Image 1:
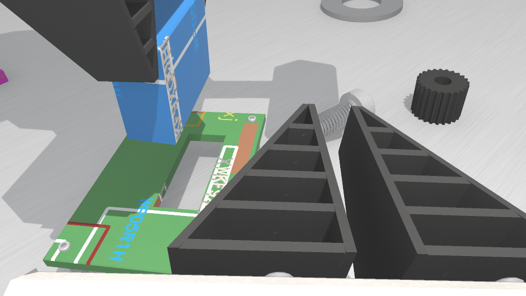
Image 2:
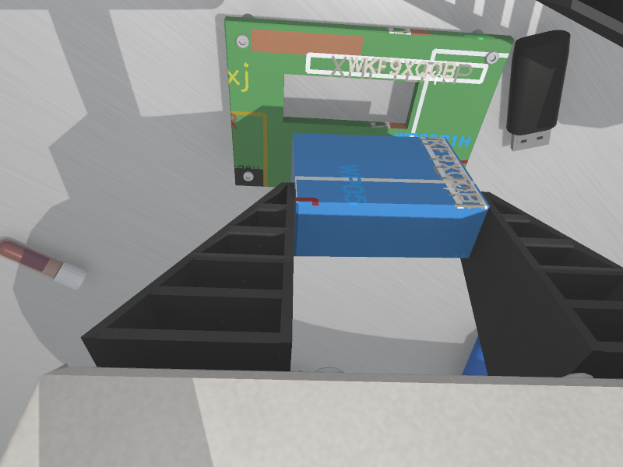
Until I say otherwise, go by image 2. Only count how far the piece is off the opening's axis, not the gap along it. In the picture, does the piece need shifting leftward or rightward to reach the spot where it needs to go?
It needs shifting leftward.
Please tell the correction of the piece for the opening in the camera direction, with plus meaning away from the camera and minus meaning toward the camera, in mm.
-0.9 mm
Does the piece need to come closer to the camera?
Yes.
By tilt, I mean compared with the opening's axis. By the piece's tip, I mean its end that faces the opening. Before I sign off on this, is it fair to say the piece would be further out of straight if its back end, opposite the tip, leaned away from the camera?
No
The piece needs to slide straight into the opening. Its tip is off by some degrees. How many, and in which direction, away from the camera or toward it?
4 degrees, away from the camera.
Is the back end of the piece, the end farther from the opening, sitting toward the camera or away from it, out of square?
Toward the camera
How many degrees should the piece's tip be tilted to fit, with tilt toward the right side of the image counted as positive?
4°
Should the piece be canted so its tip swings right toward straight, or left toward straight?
Right
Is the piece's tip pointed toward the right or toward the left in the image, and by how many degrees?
Toward the left, 4°
